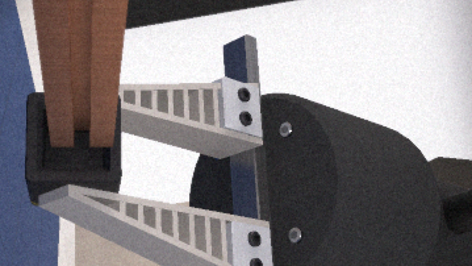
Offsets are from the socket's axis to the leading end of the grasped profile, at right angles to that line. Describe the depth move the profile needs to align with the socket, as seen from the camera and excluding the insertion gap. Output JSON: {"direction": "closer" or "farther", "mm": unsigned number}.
{"direction": "closer", "mm": 0.7}
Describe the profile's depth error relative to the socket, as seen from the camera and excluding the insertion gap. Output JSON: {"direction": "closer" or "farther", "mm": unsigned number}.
{"direction": "farther", "mm": 0.7}
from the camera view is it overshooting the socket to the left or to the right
to the right
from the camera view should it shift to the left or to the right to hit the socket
to the left
